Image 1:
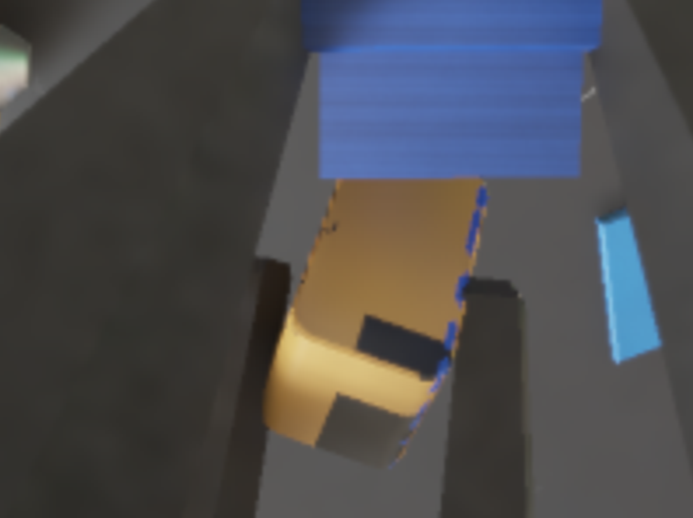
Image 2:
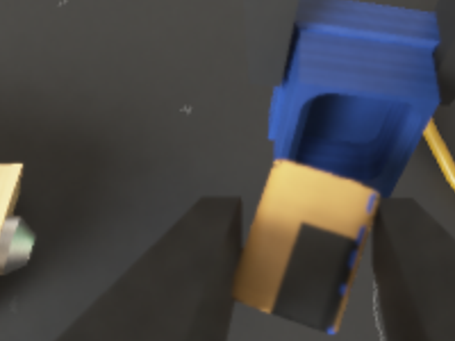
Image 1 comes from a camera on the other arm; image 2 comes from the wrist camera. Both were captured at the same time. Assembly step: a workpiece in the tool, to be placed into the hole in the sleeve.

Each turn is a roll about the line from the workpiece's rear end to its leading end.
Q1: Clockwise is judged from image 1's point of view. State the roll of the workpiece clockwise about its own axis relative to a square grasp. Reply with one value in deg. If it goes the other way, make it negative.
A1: 4
